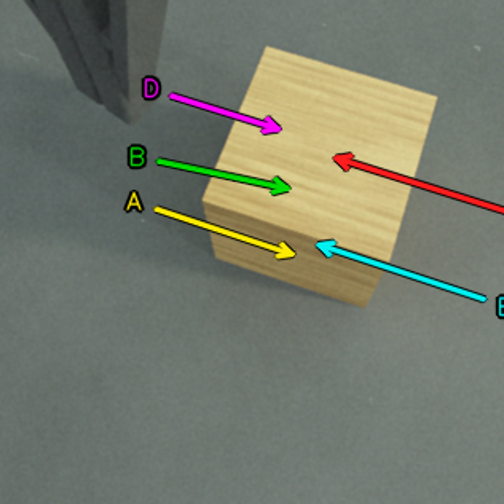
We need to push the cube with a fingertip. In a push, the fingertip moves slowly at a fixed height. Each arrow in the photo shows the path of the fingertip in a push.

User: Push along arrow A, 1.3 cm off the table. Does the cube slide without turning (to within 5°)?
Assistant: No.
